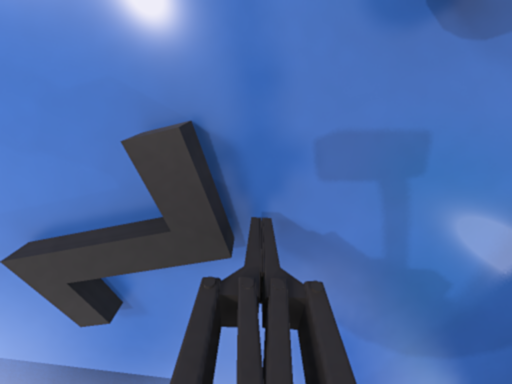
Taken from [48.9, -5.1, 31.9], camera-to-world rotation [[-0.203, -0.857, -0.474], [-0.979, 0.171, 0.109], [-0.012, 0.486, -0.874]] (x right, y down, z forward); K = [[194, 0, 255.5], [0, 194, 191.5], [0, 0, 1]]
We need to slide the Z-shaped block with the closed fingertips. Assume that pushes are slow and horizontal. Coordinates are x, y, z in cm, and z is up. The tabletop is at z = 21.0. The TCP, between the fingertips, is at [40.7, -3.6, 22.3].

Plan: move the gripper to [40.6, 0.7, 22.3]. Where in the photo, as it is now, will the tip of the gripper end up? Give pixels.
[197, 243]

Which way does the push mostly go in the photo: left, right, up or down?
left

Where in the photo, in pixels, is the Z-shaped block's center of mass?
[122, 249]

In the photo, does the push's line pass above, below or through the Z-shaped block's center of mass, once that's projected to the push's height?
Through it

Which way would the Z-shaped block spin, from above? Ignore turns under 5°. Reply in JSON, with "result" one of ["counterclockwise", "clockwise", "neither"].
{"result": "neither"}

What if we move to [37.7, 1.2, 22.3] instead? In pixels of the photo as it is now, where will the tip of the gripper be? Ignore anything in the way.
[205, 272]
